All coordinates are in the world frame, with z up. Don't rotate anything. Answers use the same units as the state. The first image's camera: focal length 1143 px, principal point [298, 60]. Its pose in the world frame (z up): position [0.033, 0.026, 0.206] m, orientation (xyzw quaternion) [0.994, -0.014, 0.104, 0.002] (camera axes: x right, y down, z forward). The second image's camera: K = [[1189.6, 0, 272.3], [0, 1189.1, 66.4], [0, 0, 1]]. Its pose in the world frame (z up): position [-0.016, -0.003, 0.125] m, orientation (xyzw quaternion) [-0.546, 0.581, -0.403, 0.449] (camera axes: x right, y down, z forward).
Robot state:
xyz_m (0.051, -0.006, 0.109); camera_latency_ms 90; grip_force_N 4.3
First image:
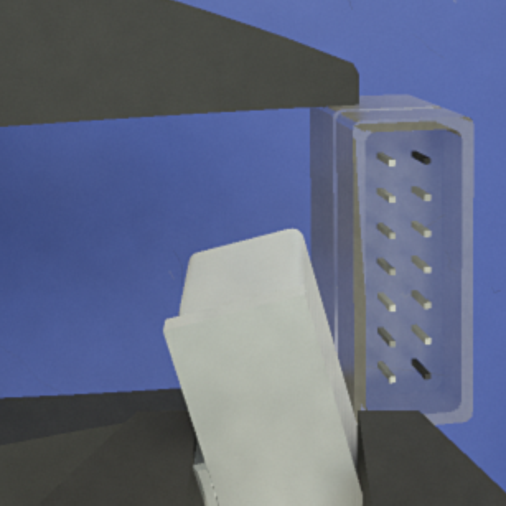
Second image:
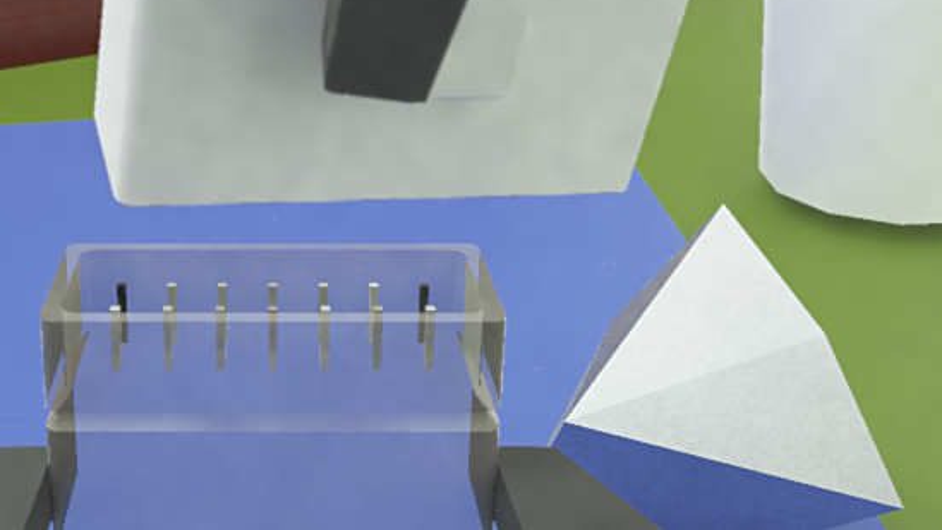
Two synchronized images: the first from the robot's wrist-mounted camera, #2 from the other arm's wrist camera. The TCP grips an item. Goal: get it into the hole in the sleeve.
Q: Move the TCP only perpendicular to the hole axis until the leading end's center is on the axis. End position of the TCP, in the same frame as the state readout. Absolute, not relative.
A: (0.069, 0.000, 0.110)
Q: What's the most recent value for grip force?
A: 4.3 N
